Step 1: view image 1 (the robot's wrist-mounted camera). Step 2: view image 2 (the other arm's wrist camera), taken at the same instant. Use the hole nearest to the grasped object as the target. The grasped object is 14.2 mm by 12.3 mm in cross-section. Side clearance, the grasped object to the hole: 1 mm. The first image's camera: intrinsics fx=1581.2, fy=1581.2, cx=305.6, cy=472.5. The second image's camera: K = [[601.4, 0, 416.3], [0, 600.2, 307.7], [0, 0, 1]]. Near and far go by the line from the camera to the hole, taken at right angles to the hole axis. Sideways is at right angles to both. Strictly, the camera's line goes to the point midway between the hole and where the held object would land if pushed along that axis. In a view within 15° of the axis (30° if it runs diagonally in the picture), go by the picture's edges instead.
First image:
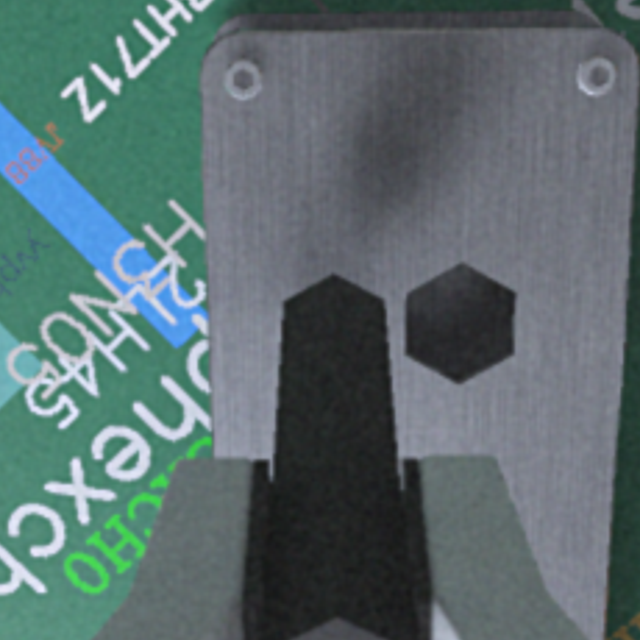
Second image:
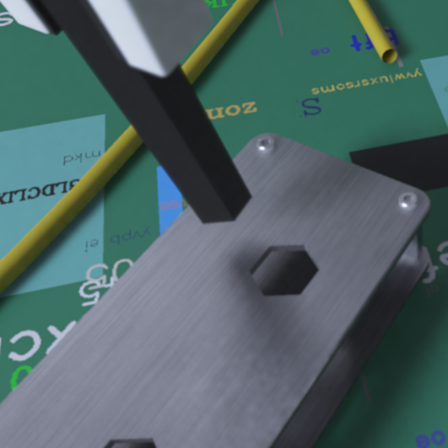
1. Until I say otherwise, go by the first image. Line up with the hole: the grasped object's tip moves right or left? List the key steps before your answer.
Tip at (334, 327), hole at (460, 324)
Gap along the axis ≈ 12.4 mm
Pushed straight in, it lands at (333, 301)
Its miss has a component of 121.1 px left
Scale that way ≈ 7.79 px/mm
Offset = 121.1 / 7.79 = 15.5 mm
Answer: Right
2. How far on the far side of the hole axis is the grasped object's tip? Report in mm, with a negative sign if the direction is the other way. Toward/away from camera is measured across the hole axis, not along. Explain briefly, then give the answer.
The first image: tip at (334, 327), hole at (460, 324)
The second image: tip at (221, 199), hole at (284, 269)
Let g be the gap along the axis, d the offset away from the first image's camera, and s the offset to the right in the first image
s ≈ -15.5 mm
In the first image it looks -4.3 mm out along the axis: 0.28 g + 0.95 d + 0.13 s = -4.3
In the second image it looks 19.0 mm out along the axis: 0.61 g - 0.62 d - 0.5 s = 19.0
Solving: g = 12.3 mm, d = -6.0 mm
Answer: -6.0
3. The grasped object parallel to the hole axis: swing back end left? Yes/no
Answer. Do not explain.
No
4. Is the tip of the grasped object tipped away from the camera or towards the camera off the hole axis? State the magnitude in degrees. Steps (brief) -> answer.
If it were straight, the grasped object would be seen about 16° from end-on
It's seen about 24° from end-on
Its back end leans 24 - 16 = 8° away from the camera, so its tip points towards the camera
Answer: 8° towards
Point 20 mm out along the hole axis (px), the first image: (474, 370)
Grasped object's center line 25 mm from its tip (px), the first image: (335, 421)
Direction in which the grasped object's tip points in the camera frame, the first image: [0.01, -0.48, 0.88]
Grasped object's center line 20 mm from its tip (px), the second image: (183, 139)
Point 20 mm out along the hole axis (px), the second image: (265, 212)
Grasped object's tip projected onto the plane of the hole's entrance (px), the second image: (235, 234)
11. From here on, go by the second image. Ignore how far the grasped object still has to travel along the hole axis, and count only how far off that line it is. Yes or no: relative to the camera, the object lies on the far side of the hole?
Yes
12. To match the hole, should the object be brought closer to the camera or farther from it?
Closer
